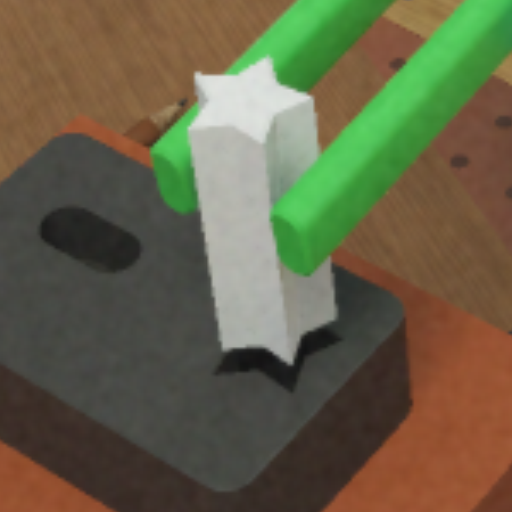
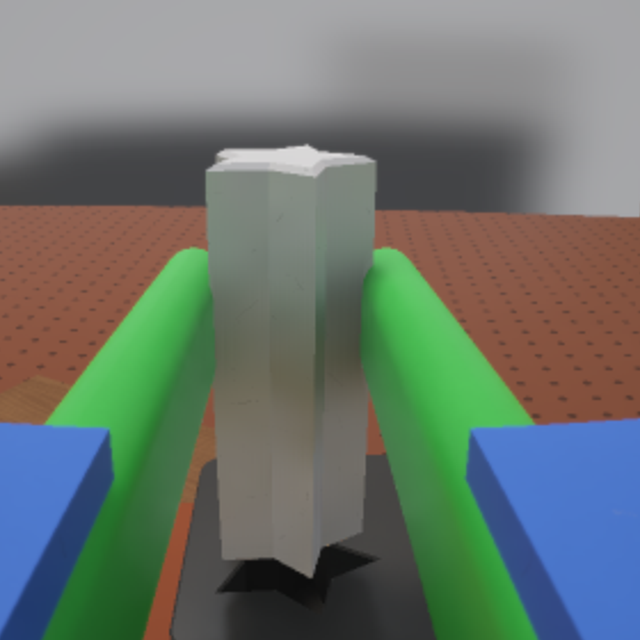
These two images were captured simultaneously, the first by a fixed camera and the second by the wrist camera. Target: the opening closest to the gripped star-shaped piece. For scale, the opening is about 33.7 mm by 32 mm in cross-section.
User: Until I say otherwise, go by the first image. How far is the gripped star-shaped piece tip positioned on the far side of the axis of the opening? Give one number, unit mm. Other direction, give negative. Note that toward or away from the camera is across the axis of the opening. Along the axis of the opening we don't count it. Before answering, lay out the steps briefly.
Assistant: The first image: bottom at x=275, y=323, opening at x=273, y=339
The second image: bottom at x=286, y=537, opening at x=291, y=559
Let g be the gap along the axis, d the offset away from the first image's camera, and s the offset to the right in the first image
s ≈ 1.0 mm
In the first image it looks 3.9 mm out along the axis: 0.66 g + 0.75 d = 3.9
In the second image it looks 4.7 mm out along the axis: 0.78 g - 0.44 d - 0.44 s = 4.7
Solving: g = 6.4 mm, d = -0.4 mm
Answer: -0.4
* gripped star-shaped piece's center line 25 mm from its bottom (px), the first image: x=266, y=254
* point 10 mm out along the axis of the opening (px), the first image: x=269, y=312
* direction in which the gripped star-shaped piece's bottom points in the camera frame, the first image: [0.06, 0.75, 0.66]
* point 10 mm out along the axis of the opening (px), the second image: x=291, y=522
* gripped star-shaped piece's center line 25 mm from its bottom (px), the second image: x=286, y=432
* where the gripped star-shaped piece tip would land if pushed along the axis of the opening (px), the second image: x=286, y=561
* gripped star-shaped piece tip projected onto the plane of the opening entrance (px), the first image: x=277, y=340
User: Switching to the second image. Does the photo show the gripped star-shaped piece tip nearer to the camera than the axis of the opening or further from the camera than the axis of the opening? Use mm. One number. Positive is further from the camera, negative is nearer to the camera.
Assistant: -0.4
